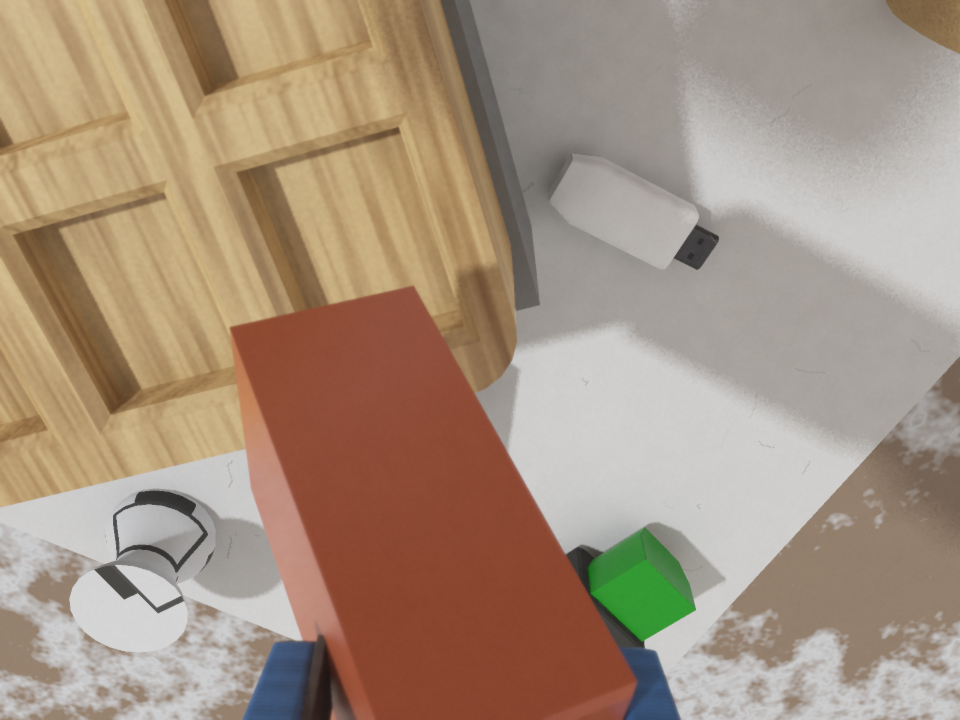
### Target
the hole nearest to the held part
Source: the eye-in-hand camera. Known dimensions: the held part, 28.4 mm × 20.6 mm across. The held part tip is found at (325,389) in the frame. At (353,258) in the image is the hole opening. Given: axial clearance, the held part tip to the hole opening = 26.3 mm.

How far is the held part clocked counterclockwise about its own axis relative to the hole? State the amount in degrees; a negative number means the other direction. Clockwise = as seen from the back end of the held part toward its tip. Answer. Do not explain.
-17
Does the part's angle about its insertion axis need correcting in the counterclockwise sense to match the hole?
Yes.
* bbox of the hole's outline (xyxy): [232, 131, 463, 370]
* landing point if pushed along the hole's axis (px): (351,293)
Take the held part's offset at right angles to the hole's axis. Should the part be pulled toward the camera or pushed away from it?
pulled
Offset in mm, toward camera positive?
-5.3 mm
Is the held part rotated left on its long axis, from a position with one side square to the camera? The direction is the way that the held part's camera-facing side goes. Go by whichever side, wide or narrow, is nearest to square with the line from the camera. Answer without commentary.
no
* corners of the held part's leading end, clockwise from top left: (235,325), (405,287), (398,439), (254,480)
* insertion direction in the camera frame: [0.00, -0.49, 0.87]
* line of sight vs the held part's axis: 50 degrees
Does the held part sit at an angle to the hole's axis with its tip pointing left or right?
left
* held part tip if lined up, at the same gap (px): (327,348)
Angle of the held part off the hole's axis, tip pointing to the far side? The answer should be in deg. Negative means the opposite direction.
-10
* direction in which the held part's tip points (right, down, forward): [-0.40, -0.68, 0.61]
